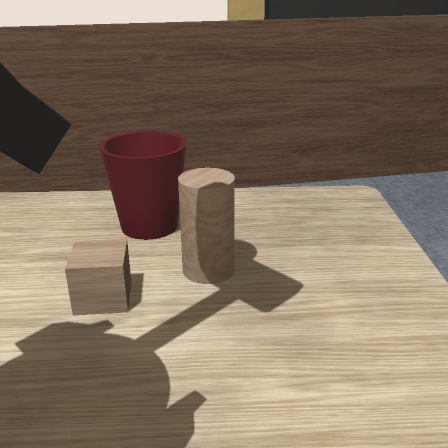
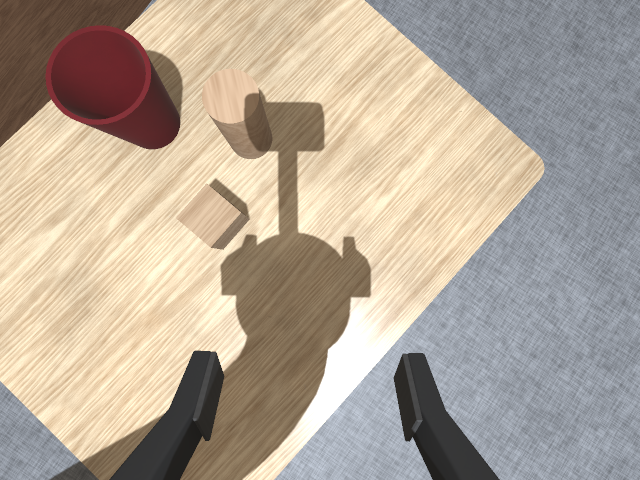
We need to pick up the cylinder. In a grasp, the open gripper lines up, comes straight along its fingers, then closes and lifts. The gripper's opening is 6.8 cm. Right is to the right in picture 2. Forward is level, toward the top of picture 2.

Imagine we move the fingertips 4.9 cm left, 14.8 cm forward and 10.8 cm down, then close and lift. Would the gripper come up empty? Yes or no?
No

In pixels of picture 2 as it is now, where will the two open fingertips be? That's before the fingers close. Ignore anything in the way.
(199, 117) and (291, 119)

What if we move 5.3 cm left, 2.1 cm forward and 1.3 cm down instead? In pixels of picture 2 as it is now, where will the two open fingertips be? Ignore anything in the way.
(105, 304) and (266, 306)

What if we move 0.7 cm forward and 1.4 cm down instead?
(231, 336) and (389, 338)

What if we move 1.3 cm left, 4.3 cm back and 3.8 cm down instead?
(214, 428) and (352, 429)

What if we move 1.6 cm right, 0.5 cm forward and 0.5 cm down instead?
(266, 346) and (433, 348)

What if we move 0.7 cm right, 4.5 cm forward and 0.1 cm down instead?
(243, 245) and (412, 249)

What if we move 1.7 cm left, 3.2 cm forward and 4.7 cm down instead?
(215, 276) and (342, 278)

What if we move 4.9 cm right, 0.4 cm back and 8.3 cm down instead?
(334, 330) and (438, 331)

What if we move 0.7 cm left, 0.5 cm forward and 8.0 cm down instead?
(245, 317) and (353, 319)
